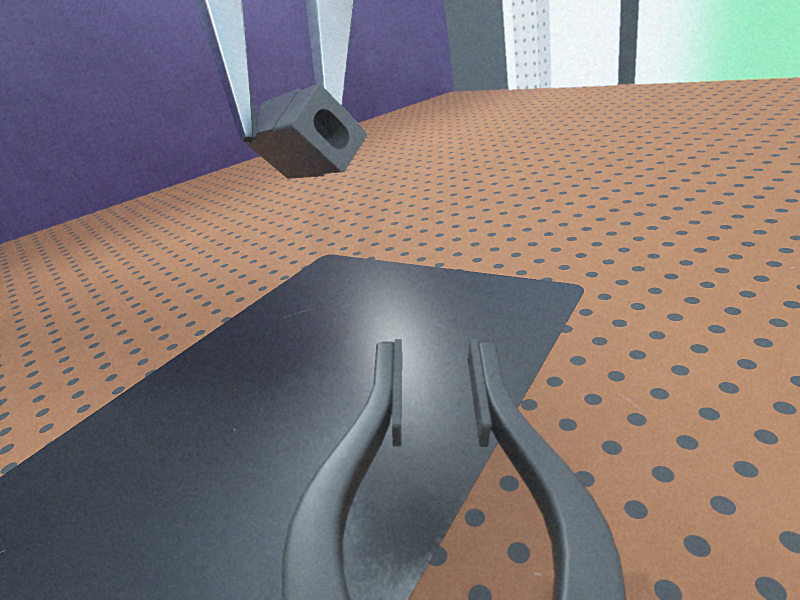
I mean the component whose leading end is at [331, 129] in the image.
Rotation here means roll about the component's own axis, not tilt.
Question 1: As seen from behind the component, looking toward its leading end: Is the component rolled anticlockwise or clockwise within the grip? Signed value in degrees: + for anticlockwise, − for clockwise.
31.9
